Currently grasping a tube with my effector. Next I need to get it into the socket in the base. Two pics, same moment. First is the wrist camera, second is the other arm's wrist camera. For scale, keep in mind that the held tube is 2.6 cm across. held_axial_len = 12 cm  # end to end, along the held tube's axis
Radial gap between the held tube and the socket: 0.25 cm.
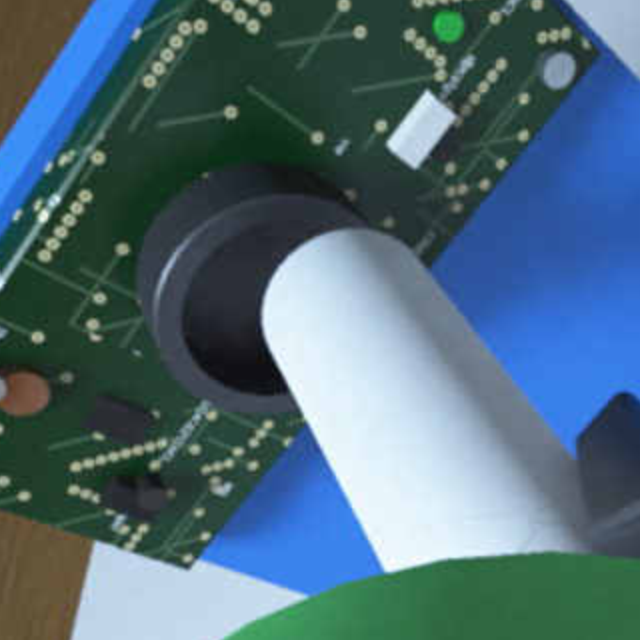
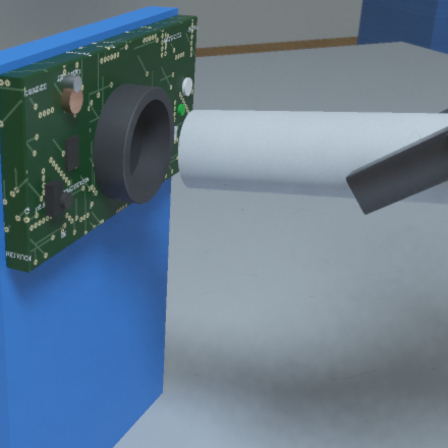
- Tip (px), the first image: (349, 311)
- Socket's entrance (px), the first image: (281, 312)
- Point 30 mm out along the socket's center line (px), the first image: (347, 422)
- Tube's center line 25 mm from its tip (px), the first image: (403, 396)
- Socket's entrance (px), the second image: (150, 146)
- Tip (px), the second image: (193, 149)
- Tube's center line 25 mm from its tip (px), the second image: (266, 152)
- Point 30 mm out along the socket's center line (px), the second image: (236, 158)
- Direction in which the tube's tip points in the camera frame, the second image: [-0.86, -0.13, 0.50]
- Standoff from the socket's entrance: 11.5 mm
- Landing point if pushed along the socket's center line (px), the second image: (162, 144)
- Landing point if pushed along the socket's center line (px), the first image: (324, 273)
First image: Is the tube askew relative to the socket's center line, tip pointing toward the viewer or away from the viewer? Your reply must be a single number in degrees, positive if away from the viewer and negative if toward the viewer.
5.2
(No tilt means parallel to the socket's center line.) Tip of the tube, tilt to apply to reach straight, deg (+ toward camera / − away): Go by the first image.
5.2°
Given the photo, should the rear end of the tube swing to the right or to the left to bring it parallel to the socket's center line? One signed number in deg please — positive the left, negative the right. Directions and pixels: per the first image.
-0.8
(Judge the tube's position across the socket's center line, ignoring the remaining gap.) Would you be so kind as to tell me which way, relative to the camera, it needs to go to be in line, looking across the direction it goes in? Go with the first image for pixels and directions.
Away from the camera
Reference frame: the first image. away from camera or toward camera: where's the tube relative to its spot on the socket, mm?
toward camera, 2.0 mm
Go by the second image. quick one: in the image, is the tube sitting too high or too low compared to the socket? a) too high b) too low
a
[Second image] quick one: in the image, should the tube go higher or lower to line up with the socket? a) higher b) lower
b
